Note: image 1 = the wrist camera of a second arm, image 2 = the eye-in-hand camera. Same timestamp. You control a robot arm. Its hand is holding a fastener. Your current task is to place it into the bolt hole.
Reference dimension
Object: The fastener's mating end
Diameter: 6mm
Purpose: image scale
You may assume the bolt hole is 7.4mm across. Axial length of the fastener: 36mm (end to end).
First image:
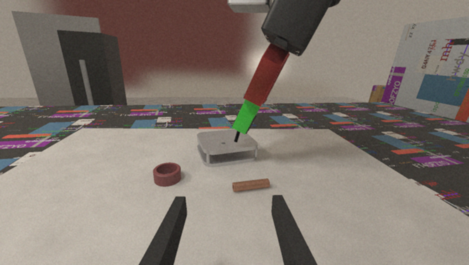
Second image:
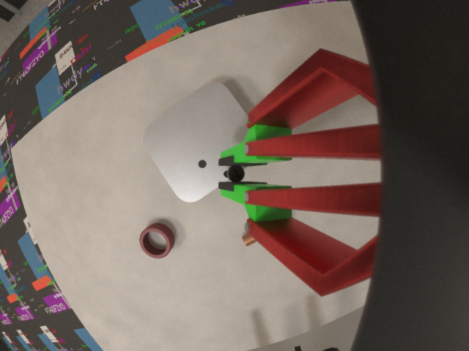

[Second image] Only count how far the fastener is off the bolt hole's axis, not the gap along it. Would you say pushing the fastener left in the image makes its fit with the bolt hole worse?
No
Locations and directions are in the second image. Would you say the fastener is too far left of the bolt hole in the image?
No
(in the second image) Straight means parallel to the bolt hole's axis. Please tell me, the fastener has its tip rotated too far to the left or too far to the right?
Too far to the left.
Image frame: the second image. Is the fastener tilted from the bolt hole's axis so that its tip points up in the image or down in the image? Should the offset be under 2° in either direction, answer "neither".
Down
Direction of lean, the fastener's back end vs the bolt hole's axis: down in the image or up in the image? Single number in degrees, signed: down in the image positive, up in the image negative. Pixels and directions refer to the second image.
-4
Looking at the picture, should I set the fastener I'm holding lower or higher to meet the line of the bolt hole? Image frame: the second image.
higher
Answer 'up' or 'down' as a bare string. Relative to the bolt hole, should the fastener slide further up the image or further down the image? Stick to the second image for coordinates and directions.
up
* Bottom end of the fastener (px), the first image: [235, 141]
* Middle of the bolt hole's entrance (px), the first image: [223, 143]
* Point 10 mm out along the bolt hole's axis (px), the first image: [223, 137]
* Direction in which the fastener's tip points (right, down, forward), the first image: [-0.27, 0.91, 0.33]
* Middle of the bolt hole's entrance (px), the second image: [202, 164]
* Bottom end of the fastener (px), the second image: [226, 174]
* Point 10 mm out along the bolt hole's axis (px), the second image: [200, 164]
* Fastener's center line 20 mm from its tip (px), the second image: [231, 173]
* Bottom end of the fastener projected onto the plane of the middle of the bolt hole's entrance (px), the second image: [227, 173]
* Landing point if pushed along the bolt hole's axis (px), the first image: [235, 147]
